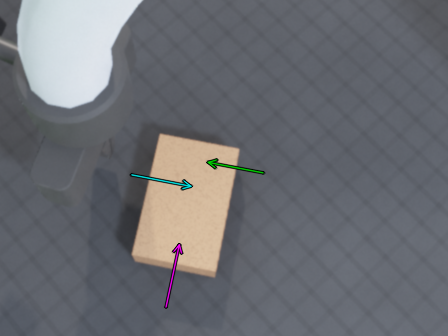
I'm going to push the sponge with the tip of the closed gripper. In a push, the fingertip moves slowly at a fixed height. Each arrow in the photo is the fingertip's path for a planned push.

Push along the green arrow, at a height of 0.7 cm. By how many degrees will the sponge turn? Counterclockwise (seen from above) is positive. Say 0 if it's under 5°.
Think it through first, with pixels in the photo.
The push goes from (263, 172) to (208, 162).
In the photo, it goes mostly left.
The center of mass is at (187, 204).
The push's line passes above the center of mass.
Pushing left, above the center of mass, turns it counterclockwise.
Answer: 25
